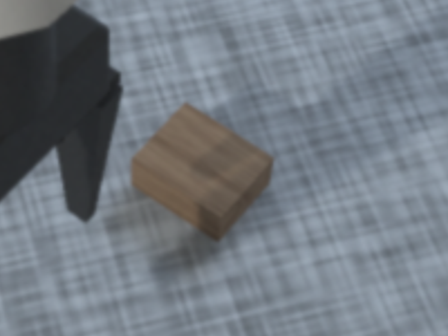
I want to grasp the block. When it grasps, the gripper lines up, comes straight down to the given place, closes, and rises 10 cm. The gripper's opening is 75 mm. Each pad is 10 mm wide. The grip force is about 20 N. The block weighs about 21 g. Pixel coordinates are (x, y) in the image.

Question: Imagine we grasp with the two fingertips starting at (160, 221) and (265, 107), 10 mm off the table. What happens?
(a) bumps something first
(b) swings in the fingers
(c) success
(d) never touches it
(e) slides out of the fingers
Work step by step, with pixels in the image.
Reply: Way in: clear.
The fingers overlap it by 11 mm from their tips.
Width at the pads: 37 mm
Once gripped, the pads press on it head-on.
Weight: about 21 g
Center of mass: (201, 171), 2 mm horizontally from the middle of where it's gripped
The pads can hold that.
Answer: c
